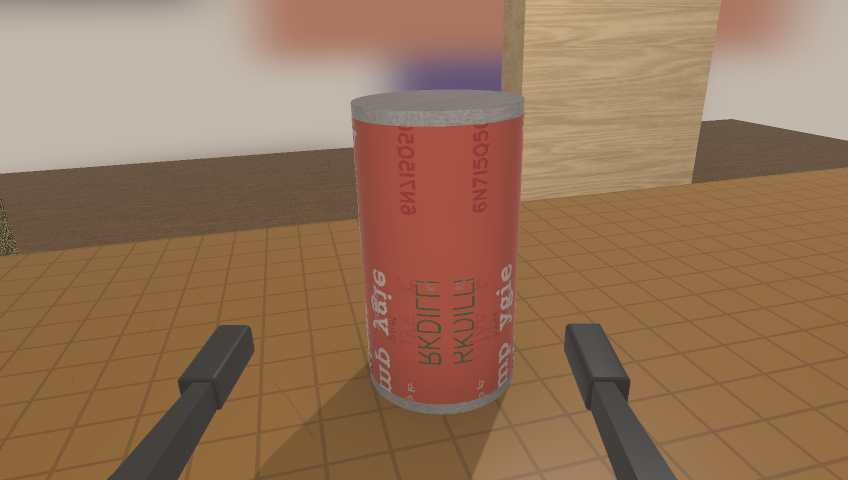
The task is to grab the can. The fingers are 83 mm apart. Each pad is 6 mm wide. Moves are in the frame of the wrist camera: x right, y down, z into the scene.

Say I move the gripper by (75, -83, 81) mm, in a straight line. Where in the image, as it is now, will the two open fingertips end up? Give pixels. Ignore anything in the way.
(493, 106) and (693, 102)

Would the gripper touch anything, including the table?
Yes
